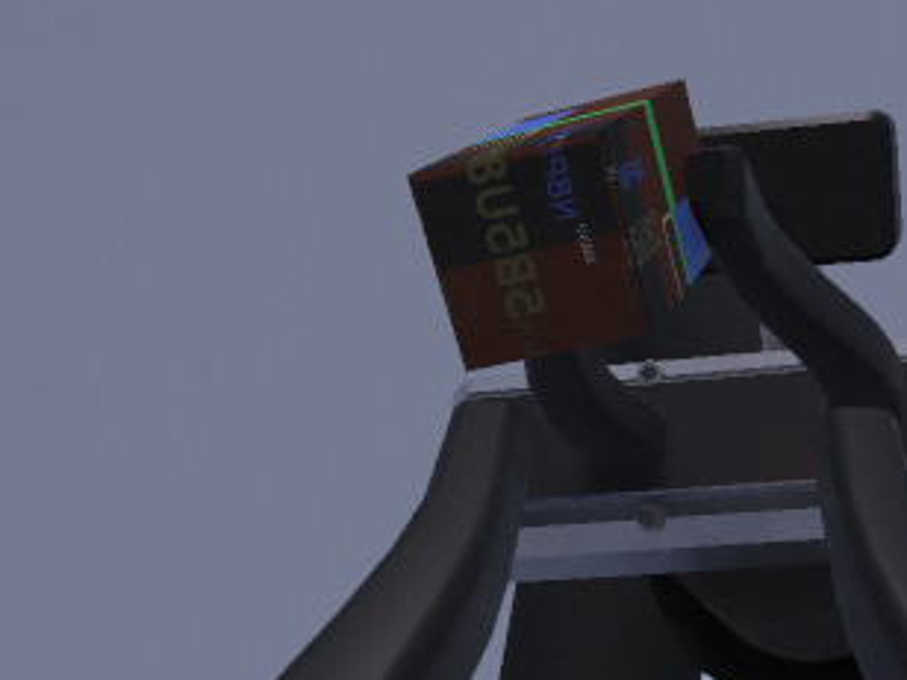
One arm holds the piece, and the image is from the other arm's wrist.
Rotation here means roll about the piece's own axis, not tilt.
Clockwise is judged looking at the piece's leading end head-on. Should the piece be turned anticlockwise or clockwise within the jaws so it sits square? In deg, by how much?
6° clockwise
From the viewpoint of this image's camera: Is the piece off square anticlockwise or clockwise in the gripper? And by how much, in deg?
6° anticlockwise
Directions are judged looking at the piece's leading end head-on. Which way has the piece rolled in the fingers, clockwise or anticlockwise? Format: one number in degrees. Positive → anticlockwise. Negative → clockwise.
+6
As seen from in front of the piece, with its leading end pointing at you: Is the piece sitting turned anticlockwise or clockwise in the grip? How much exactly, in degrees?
6° anticlockwise
